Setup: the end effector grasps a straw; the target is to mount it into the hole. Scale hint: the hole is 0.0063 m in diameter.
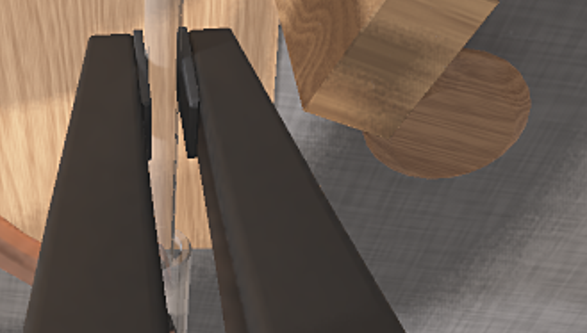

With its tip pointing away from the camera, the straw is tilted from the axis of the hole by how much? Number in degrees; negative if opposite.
0
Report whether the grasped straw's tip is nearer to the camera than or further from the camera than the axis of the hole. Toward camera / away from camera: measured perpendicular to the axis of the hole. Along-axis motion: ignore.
Nearer
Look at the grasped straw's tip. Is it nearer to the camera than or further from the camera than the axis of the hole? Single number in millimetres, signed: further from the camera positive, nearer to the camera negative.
-3.4
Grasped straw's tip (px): (159, 257)
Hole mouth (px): (164, 246)
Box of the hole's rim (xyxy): [146, 232, 182, 261]
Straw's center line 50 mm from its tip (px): (163, 39)
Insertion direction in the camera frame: [0.04, 0.74, 0.68]
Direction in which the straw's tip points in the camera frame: [0.04, 0.74, 0.68]
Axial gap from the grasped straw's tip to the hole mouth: 1.5 mm
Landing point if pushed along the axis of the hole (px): (159, 262)
